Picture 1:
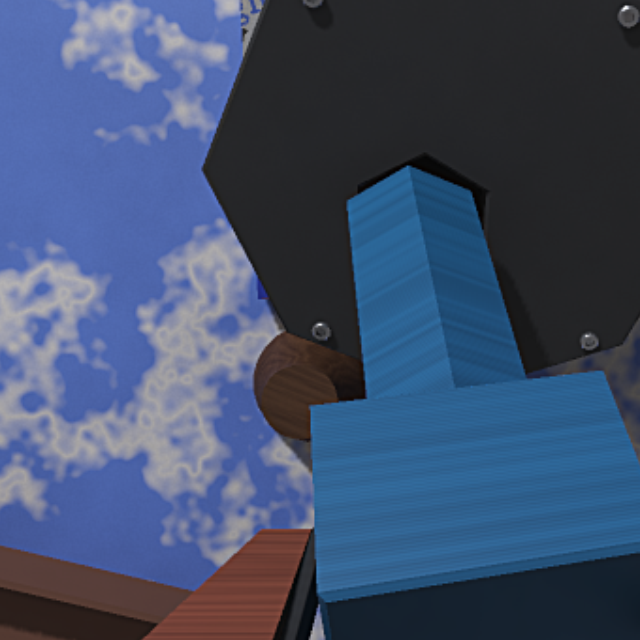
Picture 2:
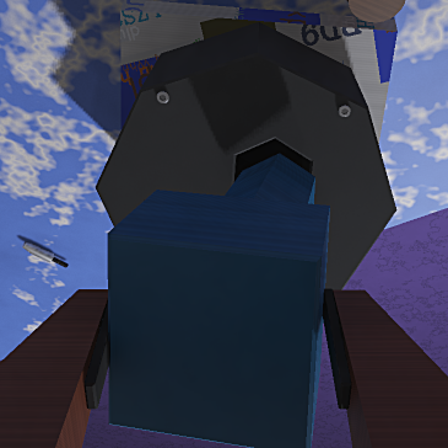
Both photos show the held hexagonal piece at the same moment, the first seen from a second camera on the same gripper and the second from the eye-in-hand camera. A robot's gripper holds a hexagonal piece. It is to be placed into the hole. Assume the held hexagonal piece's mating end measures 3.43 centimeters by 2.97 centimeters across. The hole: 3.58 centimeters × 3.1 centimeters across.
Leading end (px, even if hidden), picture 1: (410, 222)
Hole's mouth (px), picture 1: (423, 223)
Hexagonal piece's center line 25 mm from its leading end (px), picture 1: (422, 285)
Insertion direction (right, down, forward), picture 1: [-0.05, -0.44, 0.90]
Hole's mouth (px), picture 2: (271, 178)
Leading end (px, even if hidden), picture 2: (278, 193)
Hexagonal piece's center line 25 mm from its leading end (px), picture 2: (269, 213)
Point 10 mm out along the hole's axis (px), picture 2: (271, 189)
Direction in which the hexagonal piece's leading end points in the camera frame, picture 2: [0.18, -0.17, 0.97]
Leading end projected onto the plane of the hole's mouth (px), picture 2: (277, 185)
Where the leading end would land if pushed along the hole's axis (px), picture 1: (411, 211)

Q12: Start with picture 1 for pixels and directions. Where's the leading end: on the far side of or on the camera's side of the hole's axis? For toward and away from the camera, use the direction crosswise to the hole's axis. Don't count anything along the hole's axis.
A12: Camera's side

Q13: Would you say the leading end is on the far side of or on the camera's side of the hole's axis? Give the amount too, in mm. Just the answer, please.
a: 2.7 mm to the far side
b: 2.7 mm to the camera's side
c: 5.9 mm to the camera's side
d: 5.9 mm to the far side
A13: b

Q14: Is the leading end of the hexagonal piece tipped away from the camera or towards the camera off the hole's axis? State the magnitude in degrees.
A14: 10 deg towards

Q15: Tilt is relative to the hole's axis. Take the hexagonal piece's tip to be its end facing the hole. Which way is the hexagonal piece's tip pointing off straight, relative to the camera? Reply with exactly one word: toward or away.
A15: toward

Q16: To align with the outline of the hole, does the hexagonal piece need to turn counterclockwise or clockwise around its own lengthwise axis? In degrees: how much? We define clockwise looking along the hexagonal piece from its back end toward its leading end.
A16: 3 deg clockwise

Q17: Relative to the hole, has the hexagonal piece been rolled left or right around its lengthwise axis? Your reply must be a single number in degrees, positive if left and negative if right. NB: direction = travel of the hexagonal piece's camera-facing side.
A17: 3

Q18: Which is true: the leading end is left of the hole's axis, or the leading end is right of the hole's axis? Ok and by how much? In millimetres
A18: 3.3 mm left

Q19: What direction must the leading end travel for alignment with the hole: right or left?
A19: Right

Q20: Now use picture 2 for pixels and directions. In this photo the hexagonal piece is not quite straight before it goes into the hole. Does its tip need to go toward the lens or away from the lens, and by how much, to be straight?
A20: Toward the lens, 12°

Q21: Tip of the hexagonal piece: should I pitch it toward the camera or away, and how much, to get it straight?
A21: Toward, 12°
